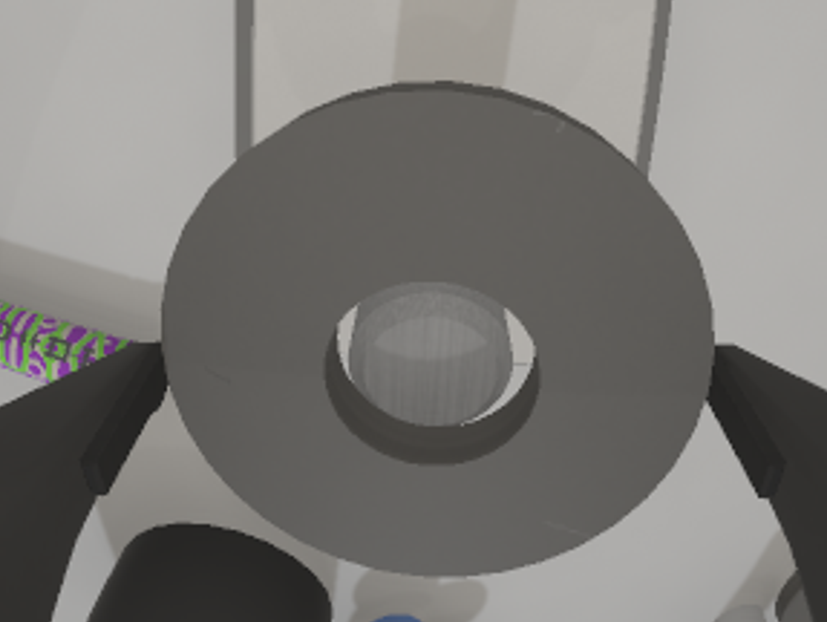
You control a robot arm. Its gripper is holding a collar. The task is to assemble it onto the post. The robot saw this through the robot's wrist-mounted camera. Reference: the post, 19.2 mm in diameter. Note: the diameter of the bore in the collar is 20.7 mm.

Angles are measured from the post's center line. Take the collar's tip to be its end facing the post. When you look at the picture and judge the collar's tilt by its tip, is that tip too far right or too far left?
The tip is too far right.
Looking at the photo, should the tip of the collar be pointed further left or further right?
It should be pointed further left.
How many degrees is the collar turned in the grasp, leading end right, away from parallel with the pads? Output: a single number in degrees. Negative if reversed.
4
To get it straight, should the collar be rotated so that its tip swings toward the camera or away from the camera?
Toward the camera
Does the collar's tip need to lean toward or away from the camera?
It needs to lean toward the camera.
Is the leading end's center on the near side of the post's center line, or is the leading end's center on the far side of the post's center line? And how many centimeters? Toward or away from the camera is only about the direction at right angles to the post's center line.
near side, 0.63 cm
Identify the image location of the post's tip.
(430, 374)
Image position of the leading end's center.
(435, 345)
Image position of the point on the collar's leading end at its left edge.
(189, 330)
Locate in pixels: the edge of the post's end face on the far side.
(430, 426)
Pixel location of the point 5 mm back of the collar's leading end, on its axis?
(432, 369)
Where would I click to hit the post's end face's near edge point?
(430, 317)
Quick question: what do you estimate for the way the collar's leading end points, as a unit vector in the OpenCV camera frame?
[0.07, -0.26, 0.96]
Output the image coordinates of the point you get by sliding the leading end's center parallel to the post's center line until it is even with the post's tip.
(435, 327)
